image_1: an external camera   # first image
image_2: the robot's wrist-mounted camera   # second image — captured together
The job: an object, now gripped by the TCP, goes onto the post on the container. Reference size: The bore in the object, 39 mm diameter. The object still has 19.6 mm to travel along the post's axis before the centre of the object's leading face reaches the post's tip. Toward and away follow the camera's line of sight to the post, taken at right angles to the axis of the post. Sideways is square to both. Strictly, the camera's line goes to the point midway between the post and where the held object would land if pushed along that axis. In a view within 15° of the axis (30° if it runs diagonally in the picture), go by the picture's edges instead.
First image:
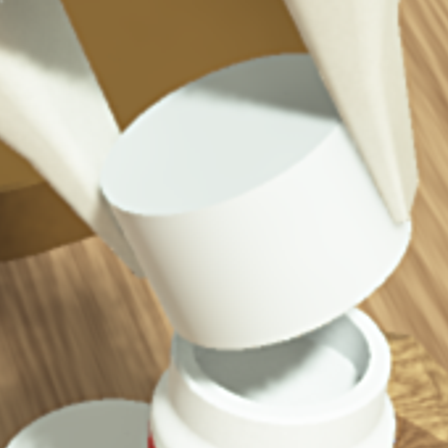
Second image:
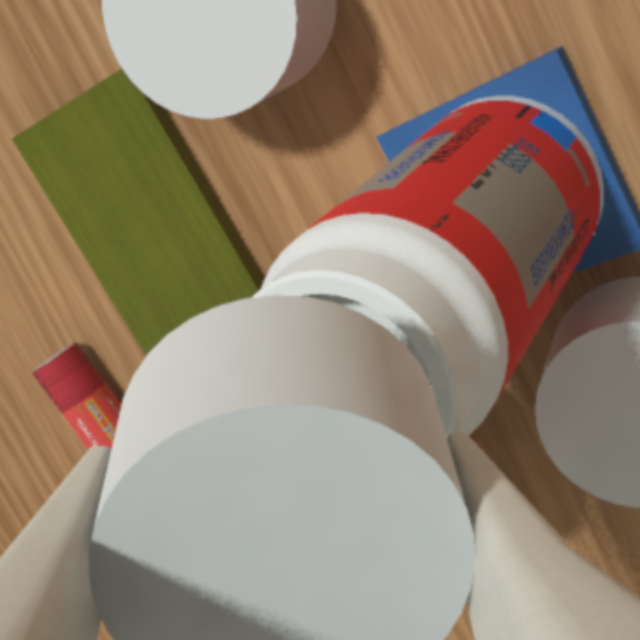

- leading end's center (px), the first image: [288, 266]
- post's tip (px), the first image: [281, 348]
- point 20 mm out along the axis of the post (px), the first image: [292, 255]
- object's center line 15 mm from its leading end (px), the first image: [254, 194]
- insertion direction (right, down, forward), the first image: [-0.11, 0.76, 0.64]
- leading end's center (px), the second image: [280, 439]
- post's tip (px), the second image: [337, 387]
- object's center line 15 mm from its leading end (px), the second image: [282, 504]
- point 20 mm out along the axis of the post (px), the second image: [279, 455]
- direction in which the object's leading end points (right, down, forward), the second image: [-0.07, -0.42, 0.90]
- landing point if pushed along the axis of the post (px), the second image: [338, 373]
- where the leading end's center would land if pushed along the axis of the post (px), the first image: [278, 356]

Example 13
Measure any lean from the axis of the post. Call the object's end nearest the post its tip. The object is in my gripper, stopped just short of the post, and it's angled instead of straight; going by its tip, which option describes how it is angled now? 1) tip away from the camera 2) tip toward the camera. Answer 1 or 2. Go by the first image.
2

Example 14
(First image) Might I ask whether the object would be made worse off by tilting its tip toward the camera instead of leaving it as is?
Yes

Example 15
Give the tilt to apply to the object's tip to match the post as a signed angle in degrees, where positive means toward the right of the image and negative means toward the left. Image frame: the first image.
-27°

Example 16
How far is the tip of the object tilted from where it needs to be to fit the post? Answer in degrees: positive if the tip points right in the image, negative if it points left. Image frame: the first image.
+27°

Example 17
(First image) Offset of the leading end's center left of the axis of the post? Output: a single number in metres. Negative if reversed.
0.000

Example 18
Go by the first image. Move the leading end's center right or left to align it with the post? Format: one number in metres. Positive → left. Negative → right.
0.000

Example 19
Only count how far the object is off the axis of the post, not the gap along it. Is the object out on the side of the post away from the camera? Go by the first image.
No

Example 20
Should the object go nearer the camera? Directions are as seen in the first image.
No

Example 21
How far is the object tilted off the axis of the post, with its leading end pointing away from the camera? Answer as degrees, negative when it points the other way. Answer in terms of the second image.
17

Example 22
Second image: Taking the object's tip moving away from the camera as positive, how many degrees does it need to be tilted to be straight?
-17°
